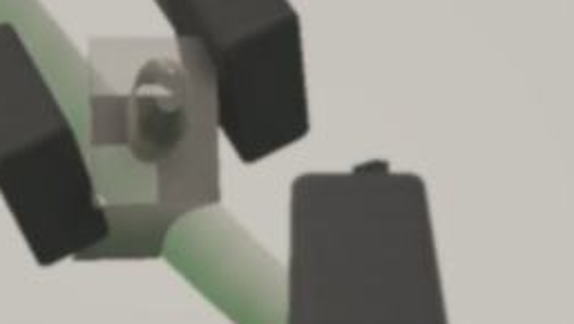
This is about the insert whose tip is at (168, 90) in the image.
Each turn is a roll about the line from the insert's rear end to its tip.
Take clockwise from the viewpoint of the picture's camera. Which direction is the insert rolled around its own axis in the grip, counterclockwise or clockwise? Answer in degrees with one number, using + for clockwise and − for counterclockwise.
26
